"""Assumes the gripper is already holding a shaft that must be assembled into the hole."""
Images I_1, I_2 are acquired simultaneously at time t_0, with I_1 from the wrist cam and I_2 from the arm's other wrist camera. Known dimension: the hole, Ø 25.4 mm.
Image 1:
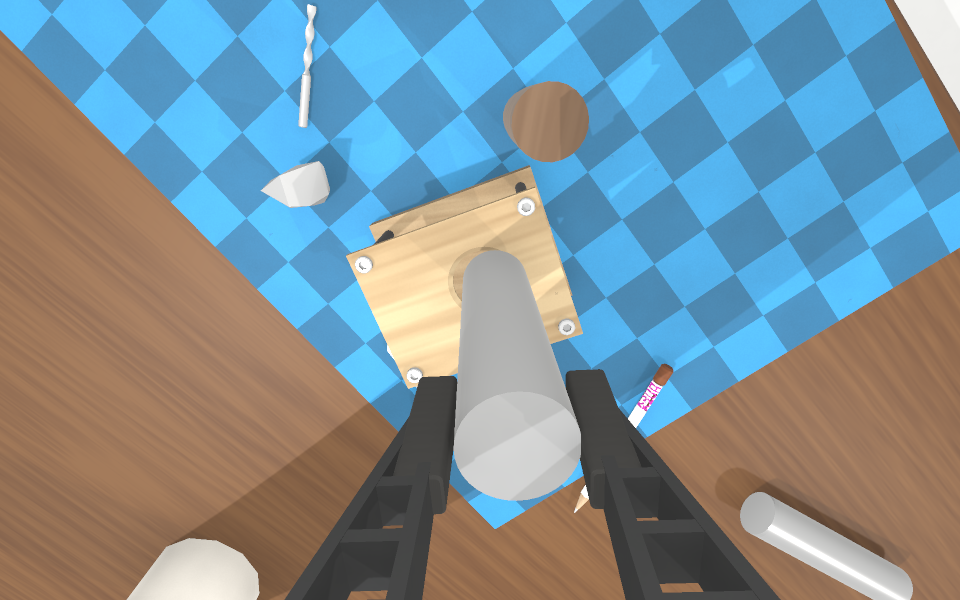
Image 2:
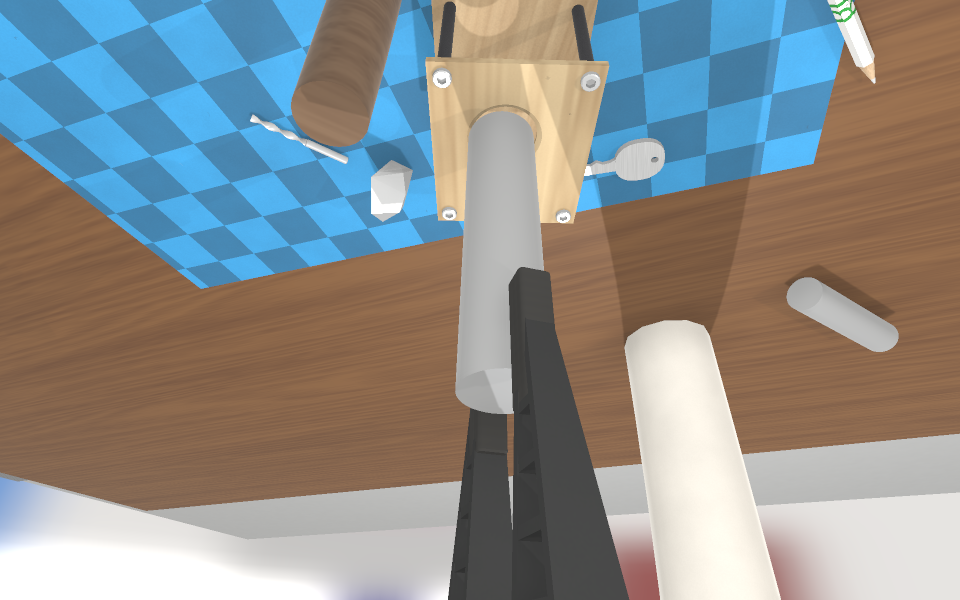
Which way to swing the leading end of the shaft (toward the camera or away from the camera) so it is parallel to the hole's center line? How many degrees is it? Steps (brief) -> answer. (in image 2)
Leading end at (501, 140)
50 mm back along its center line: (502, 236)
If it were straight, that would be at (501, 241)
The difference has a component of 5.0 px toward the camera
At about 2.11 px/mm, that's 5.0 / 2.11 = 2.4 mm
Its back end leans asin(2.4 / 50) = 3° that way, so its leading end points away from the camera
Answer: 3 degrees toward
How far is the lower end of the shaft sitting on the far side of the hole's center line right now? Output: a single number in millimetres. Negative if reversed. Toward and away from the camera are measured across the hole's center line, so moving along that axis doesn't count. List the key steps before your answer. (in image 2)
Image 2: leading end at (501, 140), hole at (504, 137)
Image 1: leading end at (494, 281), hole at (484, 282)
Let g be the gap along the axis, d the offset away from image 2's camera, and s the offset to the right in image 2
s ≈ -1.3 mm
In image 2 it looks 1.1 mm out along the axis: 0.61 g + 0.79 d = 1.1
In image 1 it looks 3.9 mm across the axis (right is positive): -0.89 d + 0.45 s = 3.9
Solving: g = 8.3 mm, d = -5.0 mm
Answer: -5.0
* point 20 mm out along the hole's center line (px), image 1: (483, 300)
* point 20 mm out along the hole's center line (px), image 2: (504, 172)
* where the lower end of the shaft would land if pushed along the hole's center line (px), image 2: (500, 126)
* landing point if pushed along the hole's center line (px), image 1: (495, 274)
